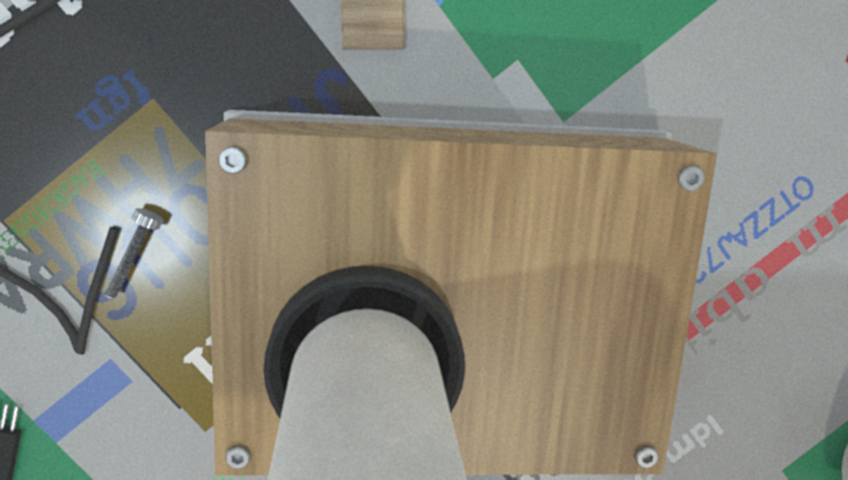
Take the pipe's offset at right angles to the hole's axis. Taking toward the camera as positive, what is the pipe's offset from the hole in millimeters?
-1.7 mm

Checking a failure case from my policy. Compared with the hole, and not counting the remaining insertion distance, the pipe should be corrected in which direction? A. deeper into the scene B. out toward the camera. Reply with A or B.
B
